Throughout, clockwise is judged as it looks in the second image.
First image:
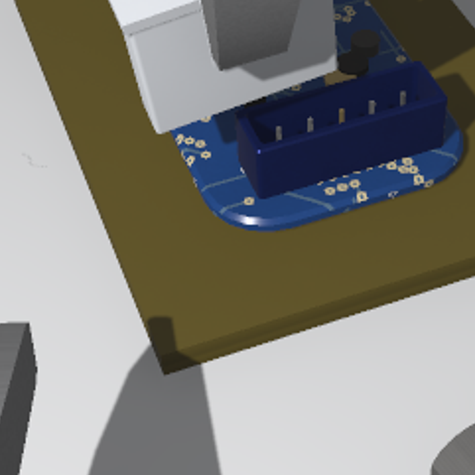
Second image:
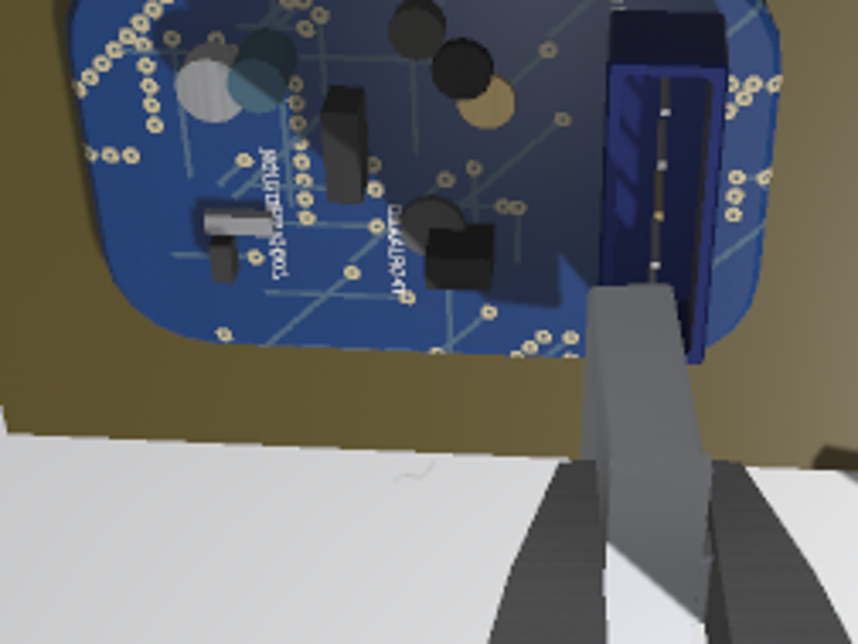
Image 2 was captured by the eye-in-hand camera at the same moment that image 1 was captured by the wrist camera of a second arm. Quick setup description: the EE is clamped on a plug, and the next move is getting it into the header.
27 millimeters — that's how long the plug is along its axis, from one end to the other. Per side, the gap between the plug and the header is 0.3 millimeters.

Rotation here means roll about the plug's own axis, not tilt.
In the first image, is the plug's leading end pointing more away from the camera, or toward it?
away
